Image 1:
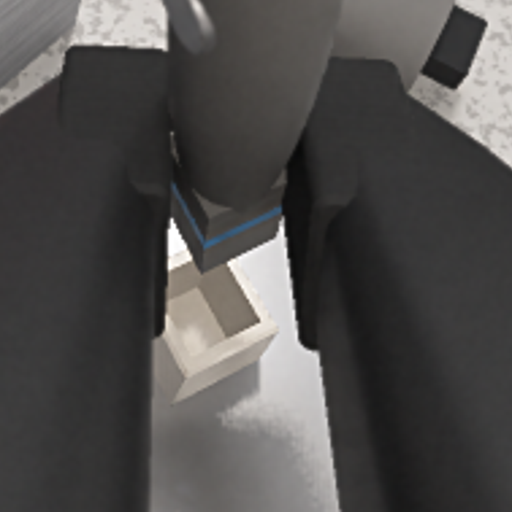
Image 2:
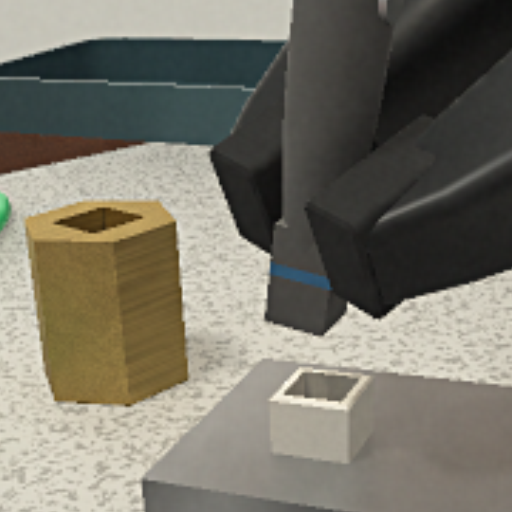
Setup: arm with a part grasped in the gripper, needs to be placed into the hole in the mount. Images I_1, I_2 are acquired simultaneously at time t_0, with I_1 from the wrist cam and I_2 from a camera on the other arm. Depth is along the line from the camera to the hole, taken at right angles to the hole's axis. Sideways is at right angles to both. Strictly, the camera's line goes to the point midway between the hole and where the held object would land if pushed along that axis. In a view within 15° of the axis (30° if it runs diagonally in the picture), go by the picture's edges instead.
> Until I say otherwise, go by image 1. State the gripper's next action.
Swing the part's top 6° to the right and 7° away from the viewer, pivoting on its tip. Roll it 2° anticlockwise, as seen from its top. Move the part 2.4 mm to the right and 2.5 mm toward the viewer. Then slide it straight in.
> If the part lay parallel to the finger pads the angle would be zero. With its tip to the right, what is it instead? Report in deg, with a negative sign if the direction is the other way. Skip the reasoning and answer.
0
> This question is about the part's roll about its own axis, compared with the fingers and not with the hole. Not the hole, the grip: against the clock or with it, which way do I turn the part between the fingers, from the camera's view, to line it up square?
with
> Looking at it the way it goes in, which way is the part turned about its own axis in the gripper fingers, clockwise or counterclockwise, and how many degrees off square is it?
29° counterclockwise
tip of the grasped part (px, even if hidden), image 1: [217, 219]
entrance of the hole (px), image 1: [205, 300]
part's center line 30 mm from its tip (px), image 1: [242, 59]
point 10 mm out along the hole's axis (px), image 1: [227, 258]
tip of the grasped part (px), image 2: [305, 318]
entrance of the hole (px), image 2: [322, 386]
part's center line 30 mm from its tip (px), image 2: [334, 84]
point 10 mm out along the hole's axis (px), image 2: [320, 316]
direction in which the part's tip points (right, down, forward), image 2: [-0.08, 0.85, 0.52]
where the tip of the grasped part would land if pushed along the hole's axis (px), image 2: [308, 395]
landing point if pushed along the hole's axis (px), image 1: [194, 266]
